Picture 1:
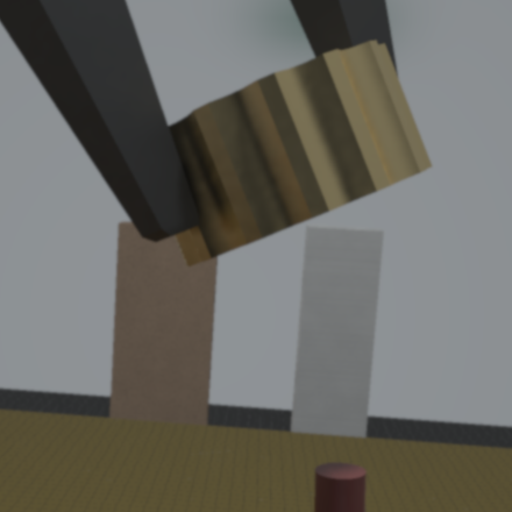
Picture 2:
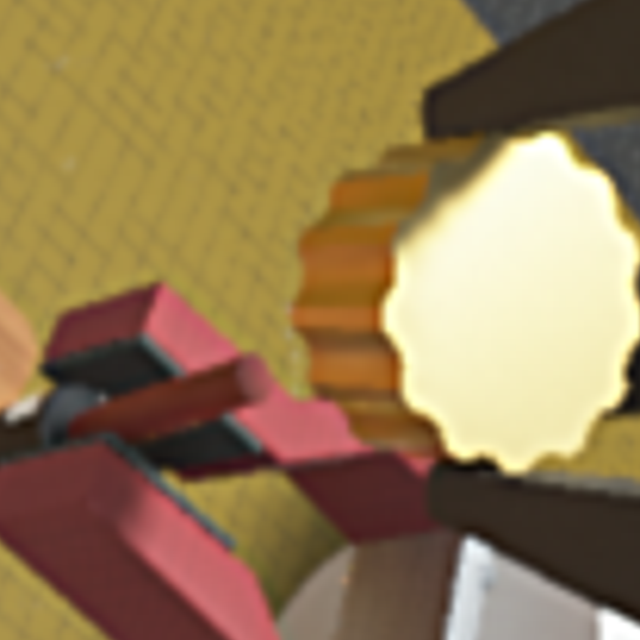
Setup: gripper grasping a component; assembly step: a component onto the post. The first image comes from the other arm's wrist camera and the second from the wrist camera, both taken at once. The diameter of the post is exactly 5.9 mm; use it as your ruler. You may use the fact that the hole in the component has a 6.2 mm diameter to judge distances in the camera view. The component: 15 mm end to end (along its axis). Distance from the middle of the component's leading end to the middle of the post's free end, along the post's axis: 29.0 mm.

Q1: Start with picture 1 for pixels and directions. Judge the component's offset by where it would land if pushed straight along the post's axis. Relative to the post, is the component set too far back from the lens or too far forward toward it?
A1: Too far back from the lens, 5.4 mm.
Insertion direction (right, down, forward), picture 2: [-0.73, 0.27, 0.63]
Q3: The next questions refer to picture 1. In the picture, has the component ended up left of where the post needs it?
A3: Yes
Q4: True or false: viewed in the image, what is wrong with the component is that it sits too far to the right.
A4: False
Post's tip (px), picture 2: x=255, y=377
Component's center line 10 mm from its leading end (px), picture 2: x=485, y=301
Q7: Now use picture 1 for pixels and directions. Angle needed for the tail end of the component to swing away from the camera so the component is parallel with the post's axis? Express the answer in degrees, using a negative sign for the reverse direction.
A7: -1
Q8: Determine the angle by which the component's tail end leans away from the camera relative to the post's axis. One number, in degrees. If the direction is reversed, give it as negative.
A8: 1
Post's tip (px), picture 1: x=340, y=470
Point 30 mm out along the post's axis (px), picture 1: x=345, y=210
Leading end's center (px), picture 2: x=419, y=301
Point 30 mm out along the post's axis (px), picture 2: x=469, y=305
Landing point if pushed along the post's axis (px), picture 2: x=212, y=373
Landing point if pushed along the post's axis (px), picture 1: x=303, y=455
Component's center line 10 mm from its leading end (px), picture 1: x=275, y=138
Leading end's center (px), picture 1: x=307, y=217
